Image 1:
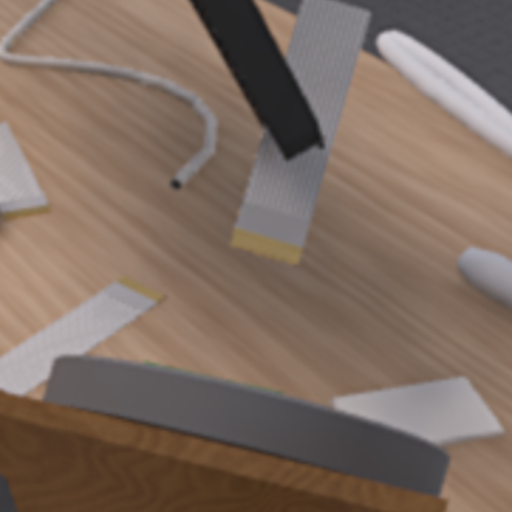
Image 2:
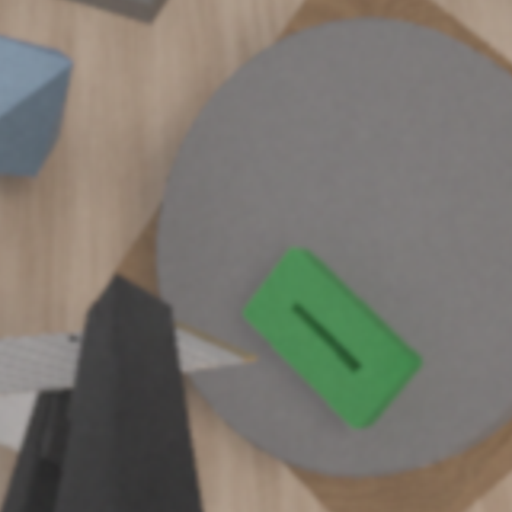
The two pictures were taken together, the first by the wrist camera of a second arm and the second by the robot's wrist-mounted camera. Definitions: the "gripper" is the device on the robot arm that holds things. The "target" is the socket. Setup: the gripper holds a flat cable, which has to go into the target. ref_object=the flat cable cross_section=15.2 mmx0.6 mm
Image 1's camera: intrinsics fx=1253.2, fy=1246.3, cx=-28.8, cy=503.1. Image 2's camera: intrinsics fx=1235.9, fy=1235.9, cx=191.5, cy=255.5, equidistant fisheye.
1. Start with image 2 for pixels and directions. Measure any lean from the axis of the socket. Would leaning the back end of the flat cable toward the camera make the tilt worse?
No

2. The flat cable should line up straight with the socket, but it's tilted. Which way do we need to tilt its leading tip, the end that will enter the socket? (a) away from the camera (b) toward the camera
a

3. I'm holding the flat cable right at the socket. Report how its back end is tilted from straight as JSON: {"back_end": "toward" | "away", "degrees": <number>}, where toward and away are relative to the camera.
{"back_end": "away", "degrees": 3}

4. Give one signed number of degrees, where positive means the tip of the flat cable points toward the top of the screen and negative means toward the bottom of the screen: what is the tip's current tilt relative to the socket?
4

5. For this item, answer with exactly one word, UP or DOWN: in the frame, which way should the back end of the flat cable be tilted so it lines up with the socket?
UP

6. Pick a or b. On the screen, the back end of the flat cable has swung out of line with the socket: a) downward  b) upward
a

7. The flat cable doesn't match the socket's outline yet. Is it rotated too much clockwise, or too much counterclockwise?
It's rotated too much counterclockwise.

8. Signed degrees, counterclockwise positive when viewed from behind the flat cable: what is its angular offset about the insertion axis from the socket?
+21

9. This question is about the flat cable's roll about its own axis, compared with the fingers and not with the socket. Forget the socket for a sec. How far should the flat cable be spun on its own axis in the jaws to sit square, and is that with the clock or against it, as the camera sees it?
21 degrees with the clock

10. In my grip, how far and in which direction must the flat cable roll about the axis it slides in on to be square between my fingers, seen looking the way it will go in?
21° clockwise

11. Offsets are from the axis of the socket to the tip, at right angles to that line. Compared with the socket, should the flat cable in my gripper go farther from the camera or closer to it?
It should go closer to the camera.

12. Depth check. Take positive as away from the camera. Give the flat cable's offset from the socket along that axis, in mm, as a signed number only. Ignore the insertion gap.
+3.0

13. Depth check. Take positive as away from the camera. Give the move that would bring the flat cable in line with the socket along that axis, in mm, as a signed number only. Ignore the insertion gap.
-3.0
